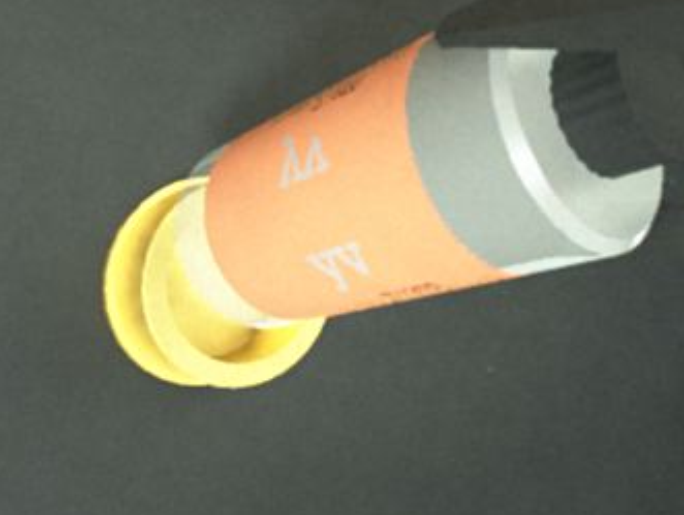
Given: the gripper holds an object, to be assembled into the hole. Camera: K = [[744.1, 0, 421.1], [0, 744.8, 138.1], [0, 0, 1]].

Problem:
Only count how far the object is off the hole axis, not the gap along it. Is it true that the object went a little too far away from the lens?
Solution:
No

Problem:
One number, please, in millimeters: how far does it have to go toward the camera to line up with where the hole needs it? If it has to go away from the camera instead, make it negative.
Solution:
-16.1 mm

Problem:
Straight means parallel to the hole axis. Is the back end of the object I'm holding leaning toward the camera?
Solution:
No.

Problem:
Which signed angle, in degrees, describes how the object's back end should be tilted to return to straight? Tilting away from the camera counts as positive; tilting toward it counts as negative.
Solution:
-5°

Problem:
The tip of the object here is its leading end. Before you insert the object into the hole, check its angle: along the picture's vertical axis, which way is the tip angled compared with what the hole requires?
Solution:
Down

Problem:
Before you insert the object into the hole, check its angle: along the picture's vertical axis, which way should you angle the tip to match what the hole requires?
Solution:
Up

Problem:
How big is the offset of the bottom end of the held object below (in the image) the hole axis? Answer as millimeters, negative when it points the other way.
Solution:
-12.4

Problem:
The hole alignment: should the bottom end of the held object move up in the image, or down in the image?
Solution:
Down

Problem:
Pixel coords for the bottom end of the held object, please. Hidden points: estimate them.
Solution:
(258, 233)

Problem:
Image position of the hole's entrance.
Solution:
(247, 279)

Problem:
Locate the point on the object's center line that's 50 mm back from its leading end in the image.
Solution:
(390, 184)

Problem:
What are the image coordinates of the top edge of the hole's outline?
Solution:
(248, 197)

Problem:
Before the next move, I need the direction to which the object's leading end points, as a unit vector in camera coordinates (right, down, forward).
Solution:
[-0.69, 0.29, 0.66]

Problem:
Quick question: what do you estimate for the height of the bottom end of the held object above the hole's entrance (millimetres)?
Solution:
37.2 mm

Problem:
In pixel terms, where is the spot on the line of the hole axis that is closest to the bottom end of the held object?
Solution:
(312, 281)

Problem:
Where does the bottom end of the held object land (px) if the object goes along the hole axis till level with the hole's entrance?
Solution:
(197, 237)

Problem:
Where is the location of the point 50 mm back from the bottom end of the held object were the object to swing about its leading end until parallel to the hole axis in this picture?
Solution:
(377, 224)

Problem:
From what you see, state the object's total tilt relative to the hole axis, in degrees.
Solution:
11°
